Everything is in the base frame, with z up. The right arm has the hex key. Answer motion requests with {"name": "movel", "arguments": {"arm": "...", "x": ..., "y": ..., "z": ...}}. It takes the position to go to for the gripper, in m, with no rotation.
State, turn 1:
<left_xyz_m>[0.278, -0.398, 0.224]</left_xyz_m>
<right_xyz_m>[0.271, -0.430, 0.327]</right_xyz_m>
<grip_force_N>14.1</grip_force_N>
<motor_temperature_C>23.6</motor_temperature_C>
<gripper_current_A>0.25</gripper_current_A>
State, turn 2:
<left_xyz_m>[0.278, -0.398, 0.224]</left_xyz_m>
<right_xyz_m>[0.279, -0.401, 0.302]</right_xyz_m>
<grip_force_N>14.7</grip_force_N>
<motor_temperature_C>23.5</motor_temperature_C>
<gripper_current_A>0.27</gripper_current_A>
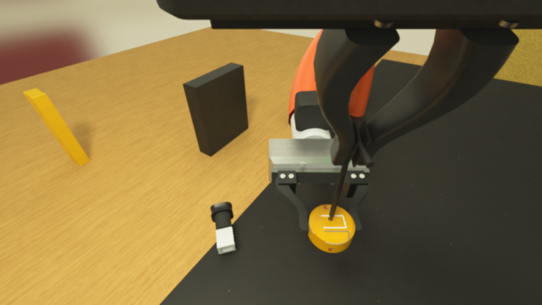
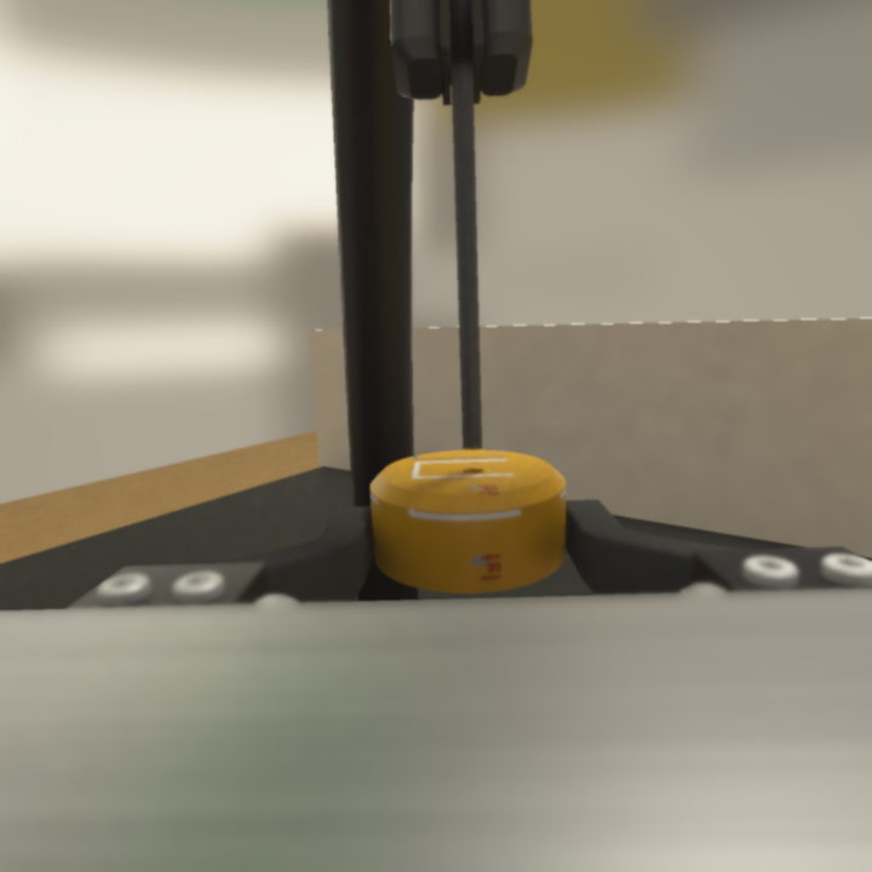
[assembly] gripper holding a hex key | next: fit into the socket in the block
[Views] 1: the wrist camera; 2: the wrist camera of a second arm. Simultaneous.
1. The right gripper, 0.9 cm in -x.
{"name": "movel", "arguments": {"arm": "right", "x": 0.270, "y": -0.401, "z": 0.302}}
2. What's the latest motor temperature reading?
23.5 C
